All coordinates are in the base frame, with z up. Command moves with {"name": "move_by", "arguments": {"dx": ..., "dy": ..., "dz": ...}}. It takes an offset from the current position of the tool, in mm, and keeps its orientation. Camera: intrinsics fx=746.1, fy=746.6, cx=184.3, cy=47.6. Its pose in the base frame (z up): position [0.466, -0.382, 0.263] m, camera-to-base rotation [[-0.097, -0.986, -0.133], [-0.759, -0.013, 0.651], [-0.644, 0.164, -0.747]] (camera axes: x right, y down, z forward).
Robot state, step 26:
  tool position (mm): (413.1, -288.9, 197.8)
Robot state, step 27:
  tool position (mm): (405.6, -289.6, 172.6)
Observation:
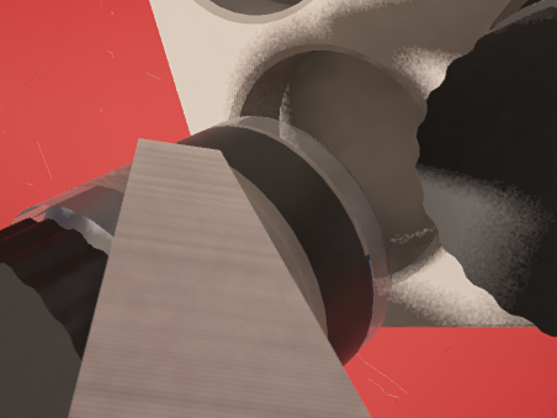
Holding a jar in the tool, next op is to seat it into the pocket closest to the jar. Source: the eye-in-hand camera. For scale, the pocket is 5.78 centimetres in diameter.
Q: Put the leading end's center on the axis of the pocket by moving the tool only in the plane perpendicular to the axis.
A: {"name": "move_by", "arguments": {"dx": 3.8, "dy": 7.2, "dz": 0.0}}
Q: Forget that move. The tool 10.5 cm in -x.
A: {"name": "move_by", "arguments": {"dx": -105.0, "dy": 0.0, "dz": 0.0}}
